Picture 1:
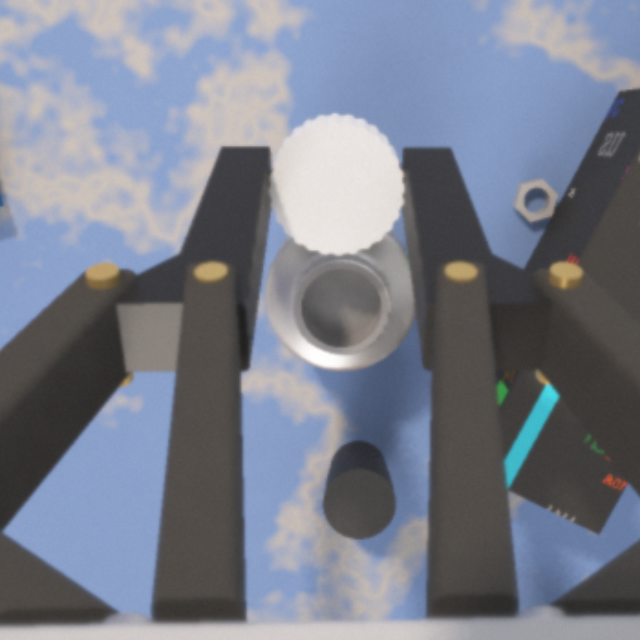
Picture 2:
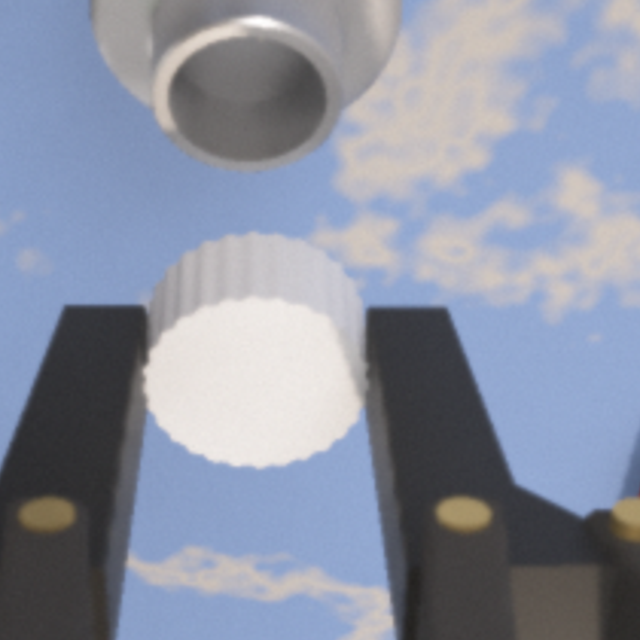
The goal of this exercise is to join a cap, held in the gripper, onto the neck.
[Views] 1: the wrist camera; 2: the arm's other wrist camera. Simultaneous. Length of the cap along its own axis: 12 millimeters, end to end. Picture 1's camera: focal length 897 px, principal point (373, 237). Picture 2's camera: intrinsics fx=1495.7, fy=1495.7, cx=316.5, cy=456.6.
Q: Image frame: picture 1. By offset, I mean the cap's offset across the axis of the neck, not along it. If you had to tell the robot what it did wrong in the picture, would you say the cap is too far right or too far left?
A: I'd say it's too far left.

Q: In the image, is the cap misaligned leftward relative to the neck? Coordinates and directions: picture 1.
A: Yes

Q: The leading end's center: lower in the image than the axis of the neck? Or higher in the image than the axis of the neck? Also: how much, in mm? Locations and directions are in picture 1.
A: higher, 27.7 mm

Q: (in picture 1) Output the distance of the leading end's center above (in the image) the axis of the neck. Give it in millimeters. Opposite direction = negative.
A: 27.7

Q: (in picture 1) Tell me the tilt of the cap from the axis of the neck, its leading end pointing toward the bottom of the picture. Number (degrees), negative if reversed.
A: -9

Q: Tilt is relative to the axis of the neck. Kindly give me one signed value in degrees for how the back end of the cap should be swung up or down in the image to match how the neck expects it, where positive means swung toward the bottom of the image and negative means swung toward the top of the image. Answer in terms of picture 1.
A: -9°

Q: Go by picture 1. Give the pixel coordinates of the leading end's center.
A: (336, 177)

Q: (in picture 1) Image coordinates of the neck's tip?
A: (341, 308)

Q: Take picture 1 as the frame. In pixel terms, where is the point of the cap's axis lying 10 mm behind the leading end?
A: (336, 188)

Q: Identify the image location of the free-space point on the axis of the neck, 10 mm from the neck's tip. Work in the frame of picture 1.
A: (341, 318)

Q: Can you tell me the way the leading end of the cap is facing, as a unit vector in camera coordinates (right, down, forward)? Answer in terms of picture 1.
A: [-0.04, -0.27, 0.96]

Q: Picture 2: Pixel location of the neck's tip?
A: (247, 101)

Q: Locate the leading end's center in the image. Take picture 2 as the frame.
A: (256, 320)

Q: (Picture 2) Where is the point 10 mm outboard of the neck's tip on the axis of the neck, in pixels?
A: (247, 166)

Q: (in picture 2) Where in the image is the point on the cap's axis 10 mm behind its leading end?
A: (256, 376)

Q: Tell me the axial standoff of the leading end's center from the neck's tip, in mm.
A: 6.0 mm

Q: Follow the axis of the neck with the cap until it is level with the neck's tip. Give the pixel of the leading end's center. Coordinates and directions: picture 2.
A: (256, 283)

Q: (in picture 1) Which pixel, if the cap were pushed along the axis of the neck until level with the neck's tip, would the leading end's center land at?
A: (337, 175)
